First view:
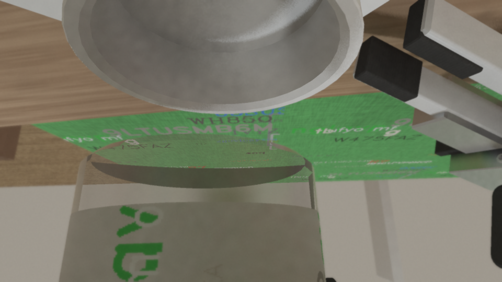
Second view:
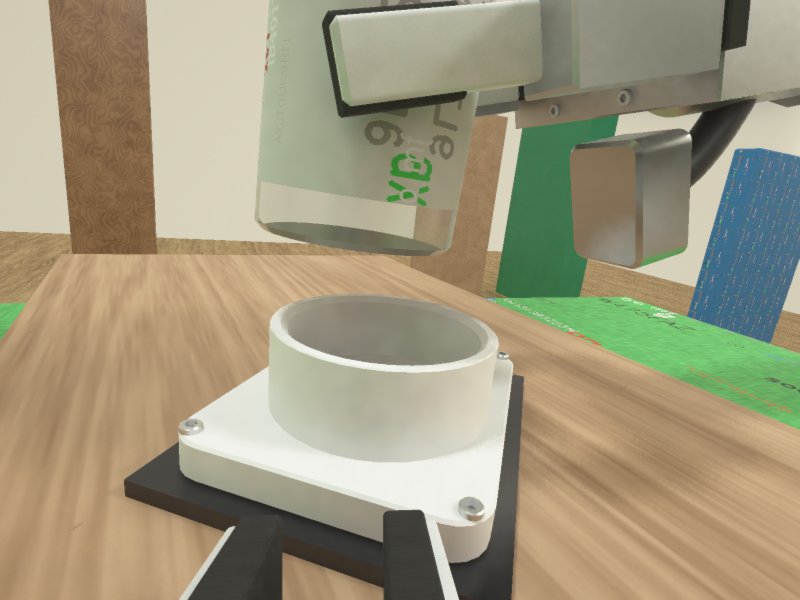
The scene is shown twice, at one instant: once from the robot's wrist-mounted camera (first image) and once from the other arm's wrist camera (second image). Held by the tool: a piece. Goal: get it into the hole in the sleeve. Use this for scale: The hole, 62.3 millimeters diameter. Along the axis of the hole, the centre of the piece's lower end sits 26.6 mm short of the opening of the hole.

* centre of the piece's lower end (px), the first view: (203,169)
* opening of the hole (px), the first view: (220,63)
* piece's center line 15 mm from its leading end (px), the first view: (202,225)
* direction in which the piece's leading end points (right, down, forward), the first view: [-0.03, -0.94, 0.34]
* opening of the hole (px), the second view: (386,323)
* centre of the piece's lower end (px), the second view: (354,237)
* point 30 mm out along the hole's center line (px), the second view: (395,230)
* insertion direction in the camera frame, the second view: [-0.10, 0.96, 0.26]
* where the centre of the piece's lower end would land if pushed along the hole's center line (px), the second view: (348,318)
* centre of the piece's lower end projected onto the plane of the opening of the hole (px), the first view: (205,83)
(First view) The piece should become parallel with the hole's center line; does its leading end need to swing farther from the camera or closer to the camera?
closer
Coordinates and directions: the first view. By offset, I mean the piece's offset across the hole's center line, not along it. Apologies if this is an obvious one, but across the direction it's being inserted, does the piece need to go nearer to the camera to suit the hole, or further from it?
nearer
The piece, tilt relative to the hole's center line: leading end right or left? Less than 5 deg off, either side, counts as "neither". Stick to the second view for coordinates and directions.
neither
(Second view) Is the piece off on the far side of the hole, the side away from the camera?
Yes
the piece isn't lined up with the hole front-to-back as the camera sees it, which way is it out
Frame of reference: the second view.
back, away from the camera
